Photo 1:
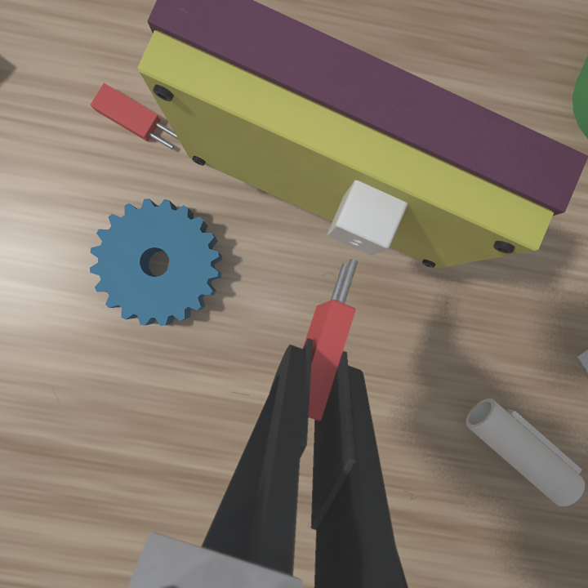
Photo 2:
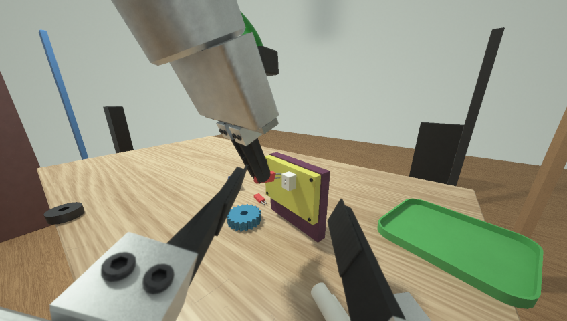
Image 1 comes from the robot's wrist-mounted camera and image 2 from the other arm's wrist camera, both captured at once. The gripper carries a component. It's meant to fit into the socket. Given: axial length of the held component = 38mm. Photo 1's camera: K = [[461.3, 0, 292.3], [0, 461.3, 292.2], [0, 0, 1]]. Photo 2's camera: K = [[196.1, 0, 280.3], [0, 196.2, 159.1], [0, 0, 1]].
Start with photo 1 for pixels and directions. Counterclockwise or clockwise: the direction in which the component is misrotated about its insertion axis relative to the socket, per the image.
clockwise
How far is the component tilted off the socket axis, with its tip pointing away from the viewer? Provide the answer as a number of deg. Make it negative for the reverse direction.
11.5
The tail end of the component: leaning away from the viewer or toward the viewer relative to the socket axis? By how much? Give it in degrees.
toward, 11.5°
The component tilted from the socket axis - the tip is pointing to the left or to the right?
left
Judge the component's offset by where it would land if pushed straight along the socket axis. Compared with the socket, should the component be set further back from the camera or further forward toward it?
Further back
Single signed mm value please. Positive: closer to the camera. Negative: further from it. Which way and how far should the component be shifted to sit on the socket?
-11.4
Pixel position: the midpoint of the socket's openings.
[355, 242]
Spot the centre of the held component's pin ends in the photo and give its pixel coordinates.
[349, 263]
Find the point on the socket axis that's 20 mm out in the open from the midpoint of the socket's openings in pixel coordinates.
[325, 310]
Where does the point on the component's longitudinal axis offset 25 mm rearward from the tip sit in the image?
[318, 360]
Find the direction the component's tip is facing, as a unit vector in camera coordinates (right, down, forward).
[0.32, -0.92, 0.23]
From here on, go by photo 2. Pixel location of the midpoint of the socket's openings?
[285, 182]
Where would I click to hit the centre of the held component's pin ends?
[280, 175]
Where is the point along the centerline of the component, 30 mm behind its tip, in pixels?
[261, 177]
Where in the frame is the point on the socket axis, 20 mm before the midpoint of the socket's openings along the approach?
[272, 186]
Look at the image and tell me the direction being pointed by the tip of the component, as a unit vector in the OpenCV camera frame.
[0.72, -0.02, 0.70]
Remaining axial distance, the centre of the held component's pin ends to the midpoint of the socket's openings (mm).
7.3 mm
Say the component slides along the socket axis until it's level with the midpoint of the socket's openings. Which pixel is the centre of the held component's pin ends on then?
[284, 174]
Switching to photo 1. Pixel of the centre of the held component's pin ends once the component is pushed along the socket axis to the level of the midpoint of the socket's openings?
[361, 235]
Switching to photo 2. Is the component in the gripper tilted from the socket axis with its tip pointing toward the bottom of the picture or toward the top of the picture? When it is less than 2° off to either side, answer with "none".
down
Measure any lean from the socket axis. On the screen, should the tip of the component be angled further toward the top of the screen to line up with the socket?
Yes
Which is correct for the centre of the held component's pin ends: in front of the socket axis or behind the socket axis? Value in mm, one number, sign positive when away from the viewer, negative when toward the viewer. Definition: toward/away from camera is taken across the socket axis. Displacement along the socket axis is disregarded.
-5.3
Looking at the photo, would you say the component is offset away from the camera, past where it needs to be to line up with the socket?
No
